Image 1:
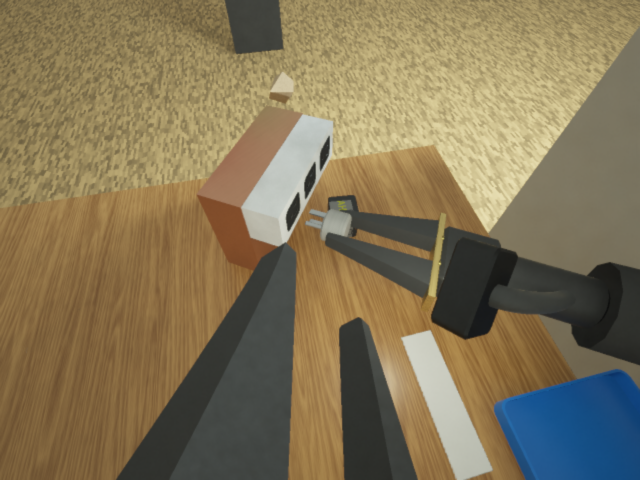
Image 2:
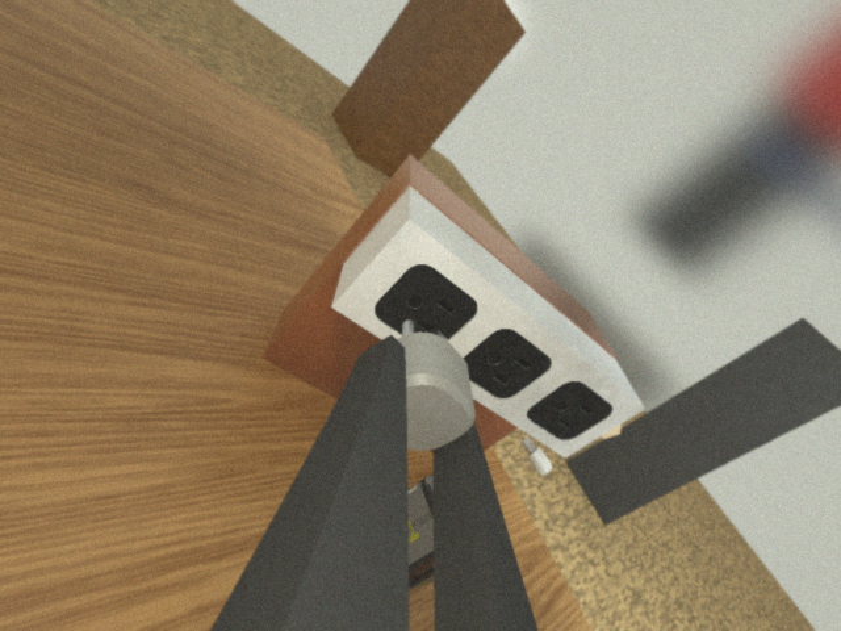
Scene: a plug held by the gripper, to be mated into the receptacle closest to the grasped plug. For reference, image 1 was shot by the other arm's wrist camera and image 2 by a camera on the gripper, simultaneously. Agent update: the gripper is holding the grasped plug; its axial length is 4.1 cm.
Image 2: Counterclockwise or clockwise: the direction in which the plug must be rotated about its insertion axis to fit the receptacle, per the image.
counterclockwise

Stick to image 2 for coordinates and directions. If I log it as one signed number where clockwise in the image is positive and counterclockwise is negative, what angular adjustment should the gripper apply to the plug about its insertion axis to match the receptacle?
-12°

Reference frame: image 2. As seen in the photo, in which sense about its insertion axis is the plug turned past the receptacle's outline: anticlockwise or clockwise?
clockwise

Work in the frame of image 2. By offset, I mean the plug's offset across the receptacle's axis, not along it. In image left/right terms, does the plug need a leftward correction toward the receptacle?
No
